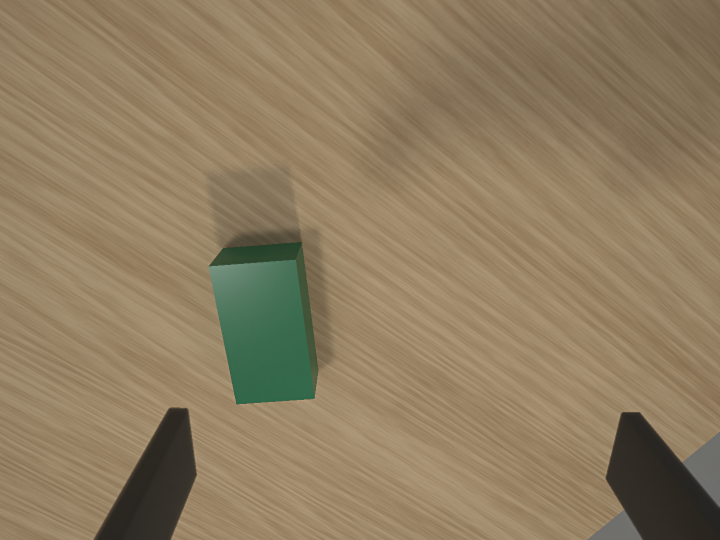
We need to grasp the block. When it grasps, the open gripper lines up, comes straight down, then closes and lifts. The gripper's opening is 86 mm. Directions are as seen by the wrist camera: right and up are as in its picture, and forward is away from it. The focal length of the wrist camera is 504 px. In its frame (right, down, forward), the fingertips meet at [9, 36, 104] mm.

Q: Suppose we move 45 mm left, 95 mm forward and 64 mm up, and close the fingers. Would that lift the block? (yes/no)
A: no
